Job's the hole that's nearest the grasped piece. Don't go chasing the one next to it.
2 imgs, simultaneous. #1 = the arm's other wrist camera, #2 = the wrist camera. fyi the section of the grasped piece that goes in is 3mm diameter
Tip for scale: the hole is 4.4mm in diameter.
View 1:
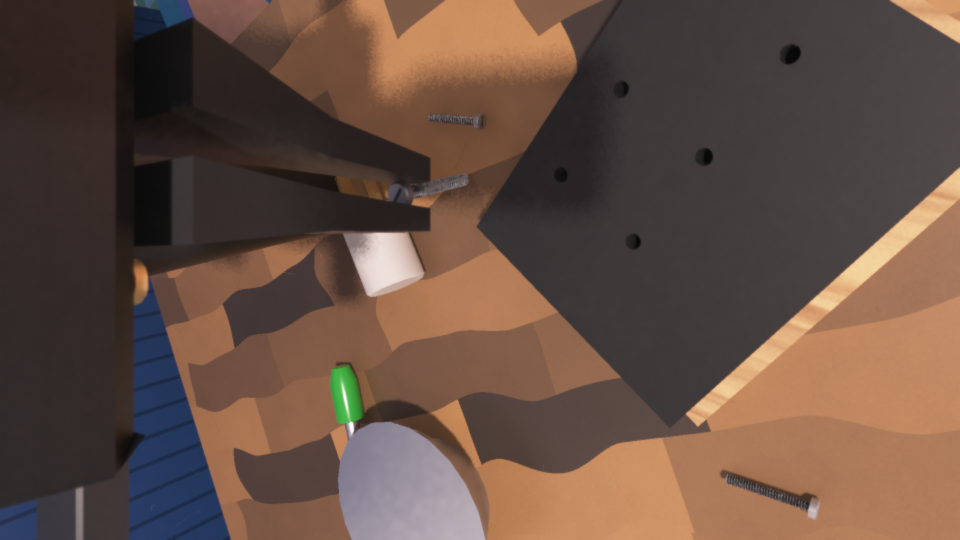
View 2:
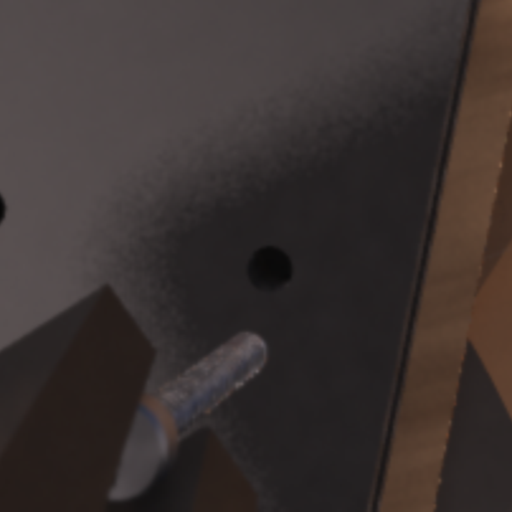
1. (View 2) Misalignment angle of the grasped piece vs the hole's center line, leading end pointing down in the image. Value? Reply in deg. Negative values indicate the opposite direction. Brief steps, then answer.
Leading end at (248, 352)
20 mm back along its center line: (145, 430)
If it were straight, that would be at (173, 454)
The difference has a component of 23.4 px up in the image
At about 17.34 px/mm, that's 23.4 / 17.34 = 1.3 mm
Its rear end leans asin(1.3 / 20) = 4° that way, so its leading end points down in the image
=> 4

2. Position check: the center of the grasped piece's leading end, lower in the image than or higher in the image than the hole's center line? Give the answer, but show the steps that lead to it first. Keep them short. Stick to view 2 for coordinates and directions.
Leading end at (248, 352), hole at (269, 269)
Gap along the axis ≈ 35.9 mm
Pushed straight in, it lands at (331, 239)
Its miss has a component of 30.7 px up in the image
Scale that way ≈ 10.69 px/mm
Offset = 30.7 / 10.69 = 2.9 mm
=> Higher

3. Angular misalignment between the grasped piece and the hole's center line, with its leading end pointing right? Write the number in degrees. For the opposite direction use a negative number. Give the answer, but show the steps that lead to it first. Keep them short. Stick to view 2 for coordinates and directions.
Leading end at (248, 352)
20 mm back along its center line: (145, 430)
If it were straight, that would be at (173, 454)
The difference has a component of 28.8 px left
At about 16.92 px/mm, that's 28.8 / 16.92 = 1.7 mm
Its rear end leans asin(1.7 / 20) = 5° that way, so its leading end points right
=> 5
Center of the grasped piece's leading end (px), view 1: (463, 179)
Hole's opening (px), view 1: (560, 174)
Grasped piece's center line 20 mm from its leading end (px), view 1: (410, 192)
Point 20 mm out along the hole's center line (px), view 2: (219, 329)
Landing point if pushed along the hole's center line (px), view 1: (540, 174)
